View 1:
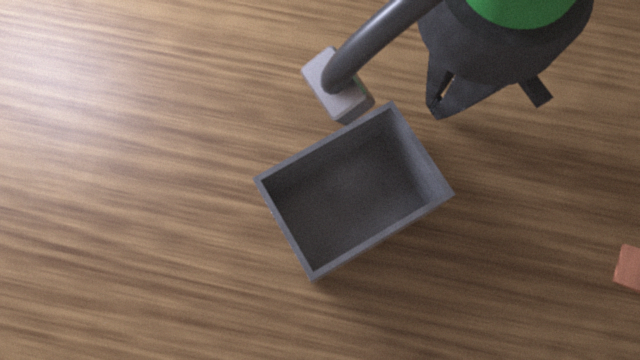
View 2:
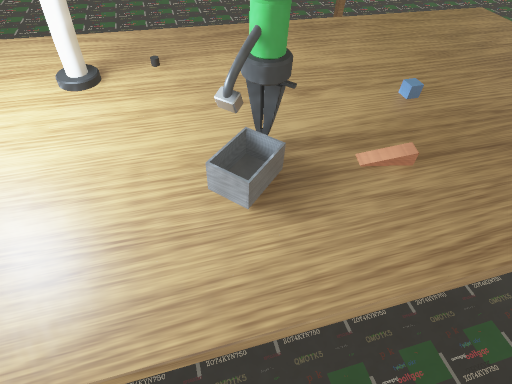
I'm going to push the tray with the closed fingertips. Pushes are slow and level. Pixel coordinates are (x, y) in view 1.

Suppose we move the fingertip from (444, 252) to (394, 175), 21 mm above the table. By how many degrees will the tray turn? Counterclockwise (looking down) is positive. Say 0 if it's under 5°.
36
